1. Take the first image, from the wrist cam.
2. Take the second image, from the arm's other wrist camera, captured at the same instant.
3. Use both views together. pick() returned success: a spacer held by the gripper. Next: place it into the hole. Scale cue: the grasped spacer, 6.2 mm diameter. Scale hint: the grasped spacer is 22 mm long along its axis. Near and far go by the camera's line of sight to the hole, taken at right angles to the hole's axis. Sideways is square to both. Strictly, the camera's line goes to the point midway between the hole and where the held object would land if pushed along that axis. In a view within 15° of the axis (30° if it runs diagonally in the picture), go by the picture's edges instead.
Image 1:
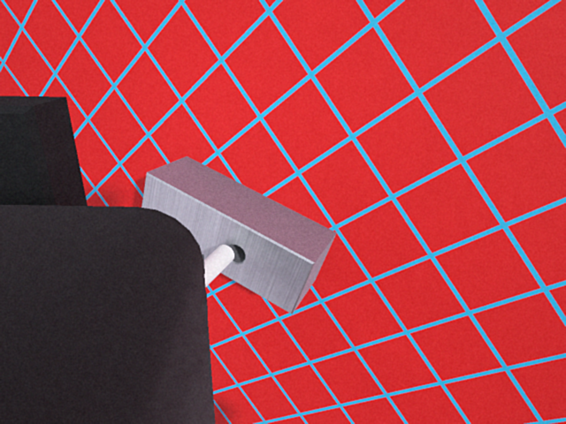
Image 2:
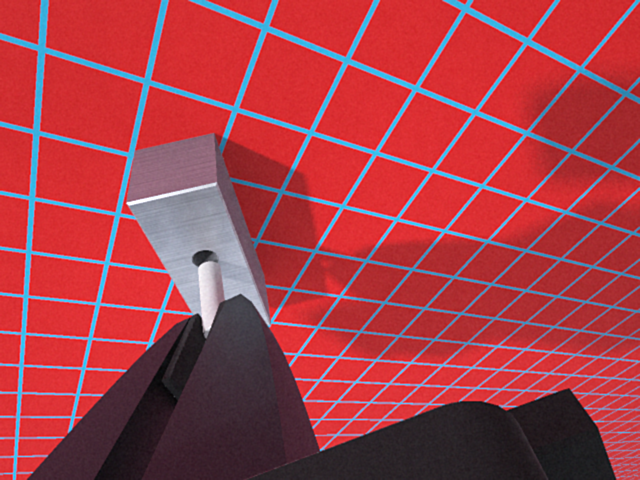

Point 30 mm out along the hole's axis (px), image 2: [207, 353]
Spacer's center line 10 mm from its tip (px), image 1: [208, 269]
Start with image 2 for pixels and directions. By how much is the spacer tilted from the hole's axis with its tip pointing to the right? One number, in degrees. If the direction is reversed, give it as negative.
-3
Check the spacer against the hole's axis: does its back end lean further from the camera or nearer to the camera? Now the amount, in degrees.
Nearer, 2°
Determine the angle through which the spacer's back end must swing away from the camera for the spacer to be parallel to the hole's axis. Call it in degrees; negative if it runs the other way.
2
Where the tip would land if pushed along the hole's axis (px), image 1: [228, 251]
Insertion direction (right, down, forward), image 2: [-0.19, -0.70, 0.69]
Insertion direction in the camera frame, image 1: [0.41, -0.36, 0.84]
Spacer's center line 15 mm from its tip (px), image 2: [214, 311]
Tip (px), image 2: [209, 269]
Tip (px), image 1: [226, 253]
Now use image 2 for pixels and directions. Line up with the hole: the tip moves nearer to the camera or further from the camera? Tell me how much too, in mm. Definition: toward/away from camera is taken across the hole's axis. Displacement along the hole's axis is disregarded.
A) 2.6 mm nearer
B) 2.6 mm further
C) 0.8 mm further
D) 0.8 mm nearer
A
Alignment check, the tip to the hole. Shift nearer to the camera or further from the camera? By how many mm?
Nearer, 2.6 mm
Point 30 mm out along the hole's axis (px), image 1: [177, 306]
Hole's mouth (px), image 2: [205, 259]
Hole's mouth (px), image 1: [235, 254]
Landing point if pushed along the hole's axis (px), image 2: [209, 265]
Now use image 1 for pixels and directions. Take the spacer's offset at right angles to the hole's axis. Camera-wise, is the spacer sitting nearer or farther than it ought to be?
farther
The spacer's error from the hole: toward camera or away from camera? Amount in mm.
Away from camera, 1.5 mm.
